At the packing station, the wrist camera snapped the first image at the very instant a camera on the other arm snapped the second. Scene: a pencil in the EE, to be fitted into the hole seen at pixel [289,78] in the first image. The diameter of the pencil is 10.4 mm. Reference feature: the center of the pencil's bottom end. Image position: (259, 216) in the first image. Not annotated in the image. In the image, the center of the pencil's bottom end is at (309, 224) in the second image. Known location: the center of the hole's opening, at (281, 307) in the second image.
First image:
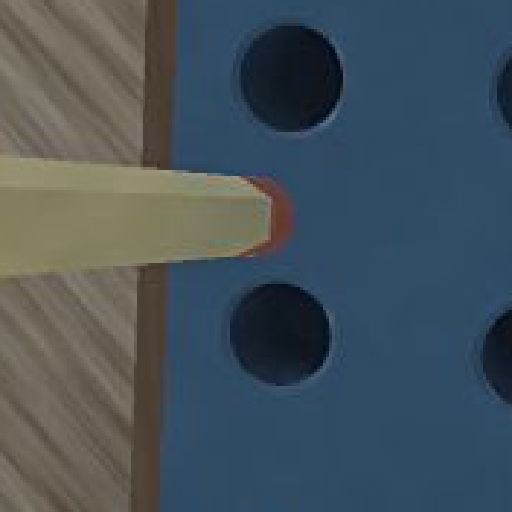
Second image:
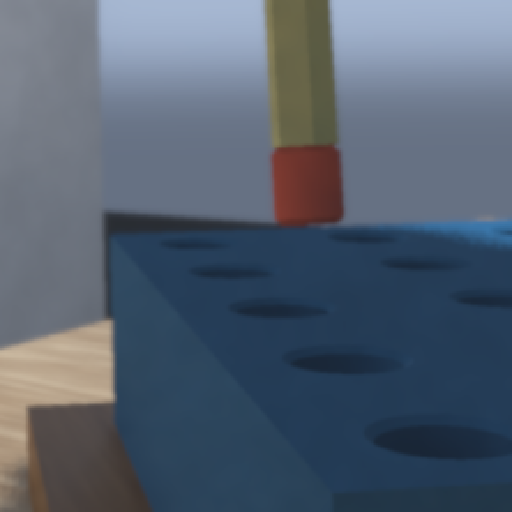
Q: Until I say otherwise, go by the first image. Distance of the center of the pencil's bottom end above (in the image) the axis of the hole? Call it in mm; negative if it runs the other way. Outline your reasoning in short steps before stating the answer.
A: Leading end at (259, 216), hole at (289, 78)
Gap along the axis ≈ 15.7 mm
Pushed straight in, it lands at (285, 204)
Its miss has a component of 125.7 px toward the bottom of the picture
Scale that way ≈ 6.94 px/mm
Offset = 125.7 / 6.94 = 18.1 mm
Answer: -18.1
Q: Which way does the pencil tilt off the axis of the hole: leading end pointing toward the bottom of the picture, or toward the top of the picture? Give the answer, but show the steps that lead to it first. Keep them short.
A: Leading end at (259, 216)
50 mm back along its center line: (142, 216)
If it were straight, that would be at (143, 268)
The difference has a component of 51.8 px toward the top of the picture
At about 9.28 px/mm, that's 51.8 / 9.28 = 5.6 mm
Its back end leans asin(5.6 / 50) = 6° that way, so its leading end points toward the bottom of the picture
Answer: Down
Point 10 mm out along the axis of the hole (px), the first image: (272, 81)
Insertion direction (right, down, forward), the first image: [0.25, -0.11, 0.96]
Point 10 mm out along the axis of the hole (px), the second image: (280, 245)
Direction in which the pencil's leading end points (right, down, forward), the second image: [0.04, 0.99, -0.12]
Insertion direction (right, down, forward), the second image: [0.02, 1.00, -0.01]
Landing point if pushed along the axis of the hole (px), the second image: (312, 329)
